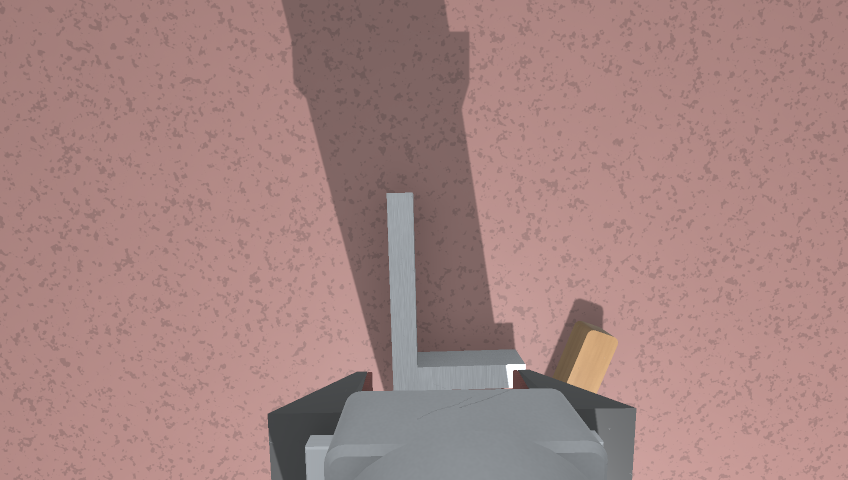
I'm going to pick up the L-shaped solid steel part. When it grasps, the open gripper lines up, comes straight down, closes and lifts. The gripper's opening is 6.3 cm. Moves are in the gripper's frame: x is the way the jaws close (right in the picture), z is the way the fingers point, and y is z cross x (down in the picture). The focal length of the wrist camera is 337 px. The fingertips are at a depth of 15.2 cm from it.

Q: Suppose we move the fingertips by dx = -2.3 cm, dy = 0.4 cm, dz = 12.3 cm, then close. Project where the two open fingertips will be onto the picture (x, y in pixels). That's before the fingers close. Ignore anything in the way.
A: (365, 307) and (442, 307)

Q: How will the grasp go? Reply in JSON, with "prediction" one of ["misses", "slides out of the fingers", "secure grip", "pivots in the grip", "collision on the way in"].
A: {"prediction": "secure grip"}

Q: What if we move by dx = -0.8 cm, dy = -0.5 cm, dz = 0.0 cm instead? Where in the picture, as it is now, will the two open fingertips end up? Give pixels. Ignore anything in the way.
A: (353, 371) and (494, 369)

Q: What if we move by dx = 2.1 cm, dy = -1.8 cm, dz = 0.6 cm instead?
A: (418, 337) and (554, 335)

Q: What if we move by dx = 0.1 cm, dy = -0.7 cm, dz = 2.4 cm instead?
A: (379, 344) and (501, 343)

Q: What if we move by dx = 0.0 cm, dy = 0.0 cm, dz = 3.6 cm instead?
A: (381, 348) and (494, 346)

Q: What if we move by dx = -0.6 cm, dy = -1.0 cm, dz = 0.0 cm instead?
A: (358, 361) and (498, 359)

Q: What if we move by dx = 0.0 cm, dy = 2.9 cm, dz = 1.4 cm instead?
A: (377, 423) and (503, 421)

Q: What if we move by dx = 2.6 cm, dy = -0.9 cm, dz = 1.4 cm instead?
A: (429, 349) and (558, 347)

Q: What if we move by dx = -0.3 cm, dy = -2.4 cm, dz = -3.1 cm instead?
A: (350, 361) and (529, 359)
